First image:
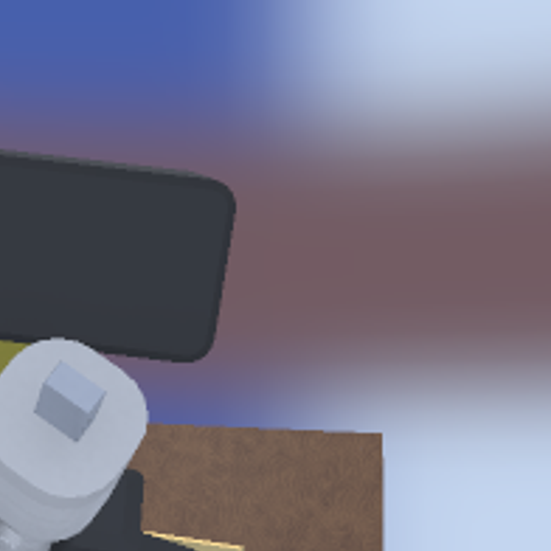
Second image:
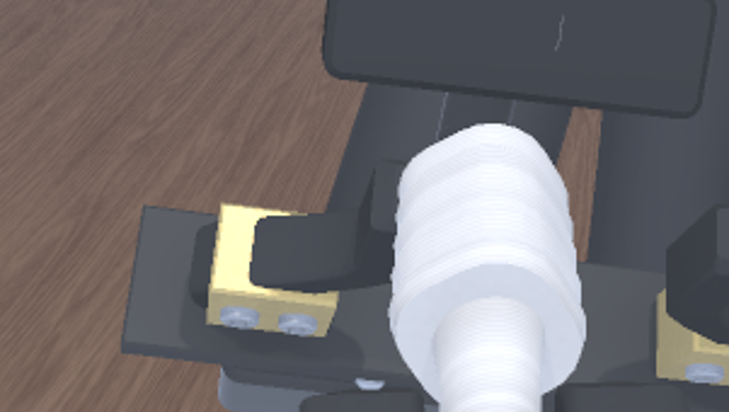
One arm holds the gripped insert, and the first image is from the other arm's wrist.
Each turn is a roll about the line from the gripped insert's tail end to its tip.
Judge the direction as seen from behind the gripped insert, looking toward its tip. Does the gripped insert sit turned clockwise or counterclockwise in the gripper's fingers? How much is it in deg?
counterclockwise, 30°
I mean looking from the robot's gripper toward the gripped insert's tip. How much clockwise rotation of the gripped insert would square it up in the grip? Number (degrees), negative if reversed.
+30
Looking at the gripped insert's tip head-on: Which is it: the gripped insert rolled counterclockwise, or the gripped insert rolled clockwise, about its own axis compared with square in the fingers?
clockwise
